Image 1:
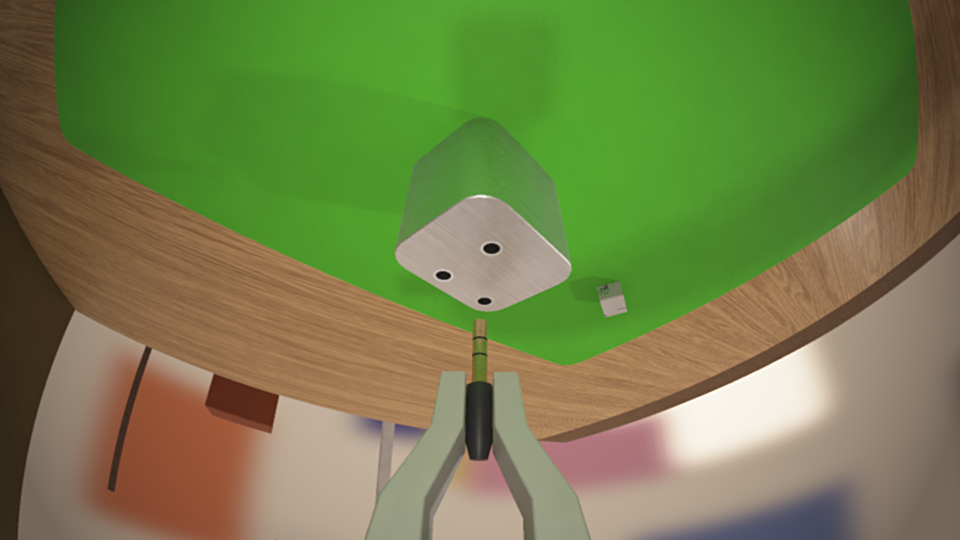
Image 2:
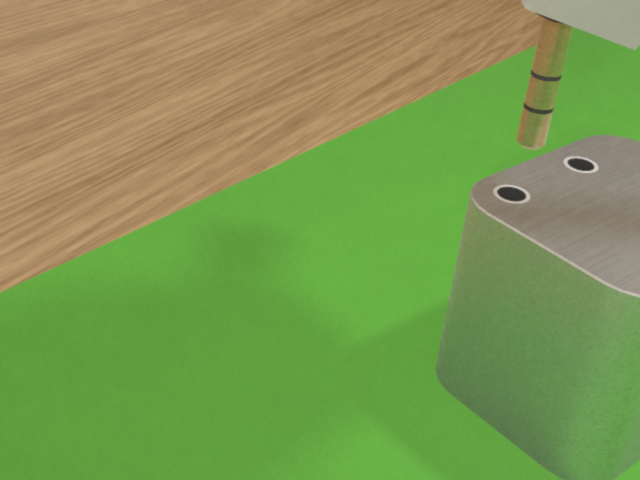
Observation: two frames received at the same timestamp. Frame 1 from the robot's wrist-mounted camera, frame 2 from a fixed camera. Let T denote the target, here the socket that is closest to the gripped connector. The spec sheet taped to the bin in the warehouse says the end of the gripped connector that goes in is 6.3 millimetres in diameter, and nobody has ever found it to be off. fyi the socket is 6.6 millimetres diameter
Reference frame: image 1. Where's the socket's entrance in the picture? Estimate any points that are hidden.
[484, 301]
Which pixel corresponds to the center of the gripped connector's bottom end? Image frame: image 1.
[480, 321]
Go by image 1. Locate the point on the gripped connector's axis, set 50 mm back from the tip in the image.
[479, 434]
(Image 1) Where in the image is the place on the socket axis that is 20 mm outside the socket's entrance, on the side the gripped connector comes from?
[484, 340]
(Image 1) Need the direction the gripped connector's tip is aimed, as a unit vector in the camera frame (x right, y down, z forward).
[0.01, -0.79, 0.61]
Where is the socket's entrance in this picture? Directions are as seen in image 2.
[511, 194]
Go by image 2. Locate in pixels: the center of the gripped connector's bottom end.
[529, 144]
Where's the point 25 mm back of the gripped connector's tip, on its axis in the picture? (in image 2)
[554, 37]
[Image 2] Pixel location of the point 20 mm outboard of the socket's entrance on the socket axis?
[529, 114]
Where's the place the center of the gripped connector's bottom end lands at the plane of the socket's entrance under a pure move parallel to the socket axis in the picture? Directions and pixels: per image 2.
[519, 190]
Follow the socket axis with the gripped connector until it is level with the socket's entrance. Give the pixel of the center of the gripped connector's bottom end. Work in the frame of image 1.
[480, 298]
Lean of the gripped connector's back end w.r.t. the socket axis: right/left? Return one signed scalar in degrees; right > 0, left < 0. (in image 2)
0.0
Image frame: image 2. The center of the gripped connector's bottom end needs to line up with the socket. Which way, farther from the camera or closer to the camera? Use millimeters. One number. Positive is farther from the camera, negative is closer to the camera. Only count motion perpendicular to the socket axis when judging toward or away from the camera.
-2.4
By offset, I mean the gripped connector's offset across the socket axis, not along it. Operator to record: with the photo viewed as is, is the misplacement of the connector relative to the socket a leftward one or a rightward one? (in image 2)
Rightward
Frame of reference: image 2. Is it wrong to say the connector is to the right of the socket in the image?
No
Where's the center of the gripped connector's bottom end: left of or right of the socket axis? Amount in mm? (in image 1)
left, 2.0 mm
